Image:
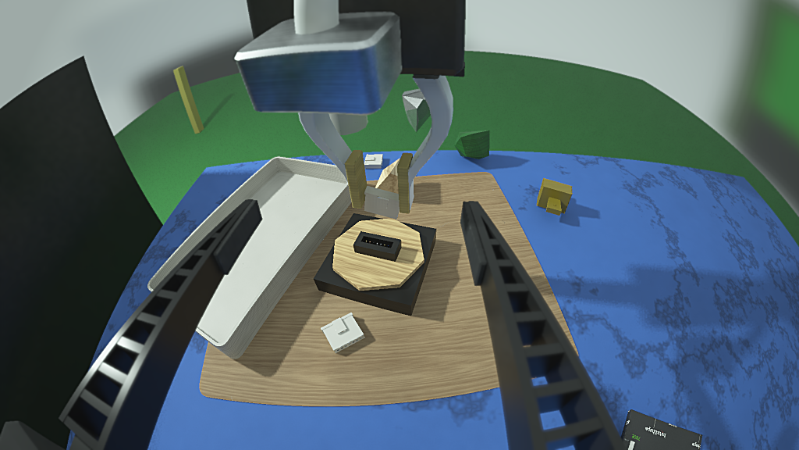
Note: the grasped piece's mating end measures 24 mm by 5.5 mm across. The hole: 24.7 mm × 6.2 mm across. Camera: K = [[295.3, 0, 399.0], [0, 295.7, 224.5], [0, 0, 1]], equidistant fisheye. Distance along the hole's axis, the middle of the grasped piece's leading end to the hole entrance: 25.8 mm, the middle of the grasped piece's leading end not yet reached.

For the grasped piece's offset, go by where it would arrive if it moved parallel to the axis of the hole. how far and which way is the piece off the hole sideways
6.0 mm right
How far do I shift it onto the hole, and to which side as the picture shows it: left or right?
6.0 mm to the left
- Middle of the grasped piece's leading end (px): (381, 212)
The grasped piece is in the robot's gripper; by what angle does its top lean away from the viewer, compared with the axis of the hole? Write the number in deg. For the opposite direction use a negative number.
-13.4
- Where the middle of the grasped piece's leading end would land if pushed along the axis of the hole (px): (384, 237)
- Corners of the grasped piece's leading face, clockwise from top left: (366, 205), (398, 213), (396, 219), (364, 211)
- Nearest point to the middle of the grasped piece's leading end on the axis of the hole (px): (373, 216)
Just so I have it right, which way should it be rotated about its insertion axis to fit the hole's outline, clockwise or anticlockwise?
Clockwise
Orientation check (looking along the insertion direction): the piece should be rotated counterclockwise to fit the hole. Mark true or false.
False
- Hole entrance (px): (376, 241)
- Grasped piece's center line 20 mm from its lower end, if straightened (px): (378, 189)
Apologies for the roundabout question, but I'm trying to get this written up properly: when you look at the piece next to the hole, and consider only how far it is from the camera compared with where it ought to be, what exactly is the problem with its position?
It's too far from the camera
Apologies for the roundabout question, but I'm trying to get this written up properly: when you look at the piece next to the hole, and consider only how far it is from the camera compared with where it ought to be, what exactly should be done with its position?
Move it closer to the camera
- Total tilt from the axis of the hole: 16.1 degrees
